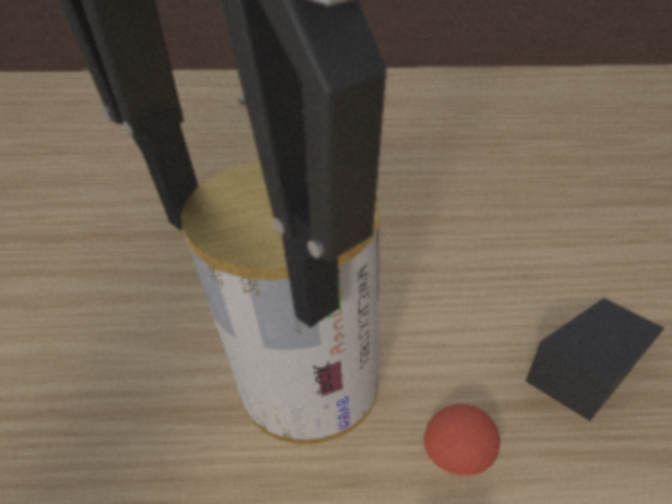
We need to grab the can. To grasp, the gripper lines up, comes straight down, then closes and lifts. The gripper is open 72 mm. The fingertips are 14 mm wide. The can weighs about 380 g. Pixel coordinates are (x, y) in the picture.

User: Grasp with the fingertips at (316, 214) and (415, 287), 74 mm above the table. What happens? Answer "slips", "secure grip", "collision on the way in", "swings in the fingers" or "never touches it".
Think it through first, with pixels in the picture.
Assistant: Way in: clear.
The fingers overlap it by 36 mm from their tips.
They meet a corner or a slope.
That's too steep for friction to hold.
Answer: slips
